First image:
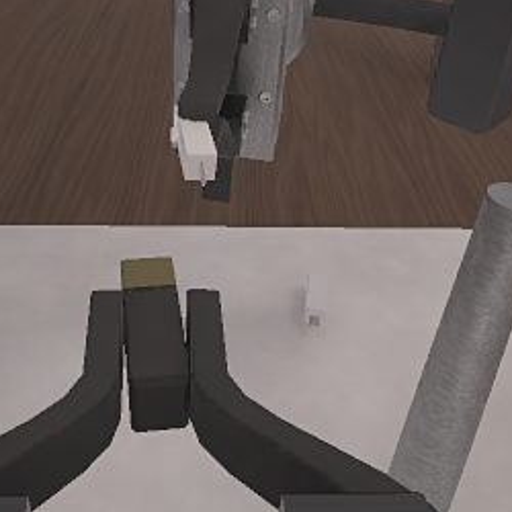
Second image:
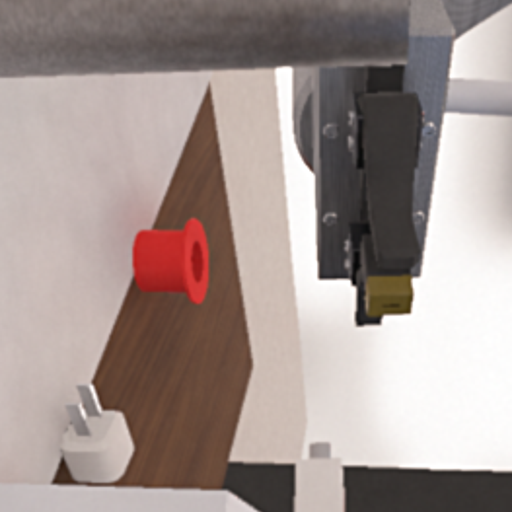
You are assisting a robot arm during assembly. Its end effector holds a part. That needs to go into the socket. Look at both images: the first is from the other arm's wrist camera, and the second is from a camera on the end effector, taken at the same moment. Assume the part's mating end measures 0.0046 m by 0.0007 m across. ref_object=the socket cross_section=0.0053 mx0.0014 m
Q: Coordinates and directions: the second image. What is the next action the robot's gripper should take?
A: Roll the part 3° clockwise, as seen from its tail end. Move the part 20.3 mm to the right and 23.5 mm away from the viewer. Then push it straight in.
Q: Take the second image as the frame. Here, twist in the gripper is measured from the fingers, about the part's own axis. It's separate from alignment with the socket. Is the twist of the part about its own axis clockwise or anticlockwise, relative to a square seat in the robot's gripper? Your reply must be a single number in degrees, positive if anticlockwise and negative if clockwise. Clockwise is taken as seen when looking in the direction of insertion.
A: +3
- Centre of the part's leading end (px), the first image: (204, 180)
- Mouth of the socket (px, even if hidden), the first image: (146, 282)
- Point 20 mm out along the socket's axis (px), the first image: (138, 213)
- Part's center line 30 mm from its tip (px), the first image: (189, 125)
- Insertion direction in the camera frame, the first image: [0.11, 0.56, -0.82]
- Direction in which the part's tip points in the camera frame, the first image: [0.11, 0.54, -0.84]
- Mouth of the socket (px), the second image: (391, 305)
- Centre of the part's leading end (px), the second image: (319, 443)
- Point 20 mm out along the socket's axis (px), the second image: (398, 359)
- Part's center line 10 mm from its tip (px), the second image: (320, 486)
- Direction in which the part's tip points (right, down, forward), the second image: [-0.03, -0.81, 0.59]
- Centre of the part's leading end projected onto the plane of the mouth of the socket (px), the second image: (311, 250)
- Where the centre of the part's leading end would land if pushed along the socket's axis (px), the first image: (248, 352)
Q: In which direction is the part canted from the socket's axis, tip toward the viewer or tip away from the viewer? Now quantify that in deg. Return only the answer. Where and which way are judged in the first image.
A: Toward, 2°
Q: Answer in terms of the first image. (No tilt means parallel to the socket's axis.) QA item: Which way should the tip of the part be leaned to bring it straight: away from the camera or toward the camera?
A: The tip should be leaned 2° away from the camera.
